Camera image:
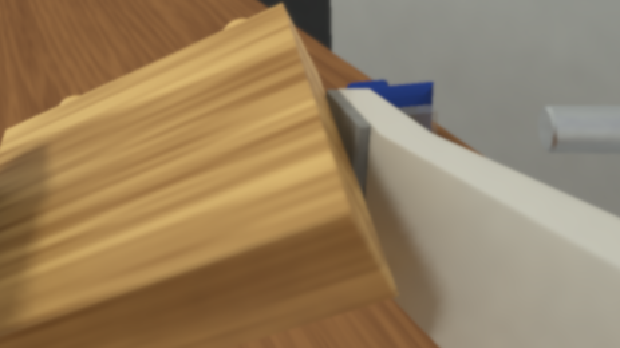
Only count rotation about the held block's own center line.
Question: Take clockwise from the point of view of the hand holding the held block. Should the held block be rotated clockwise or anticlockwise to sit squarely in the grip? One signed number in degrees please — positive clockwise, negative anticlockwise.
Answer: 29.3
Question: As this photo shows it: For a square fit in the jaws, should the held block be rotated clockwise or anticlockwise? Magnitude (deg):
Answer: 29.3° clockwise
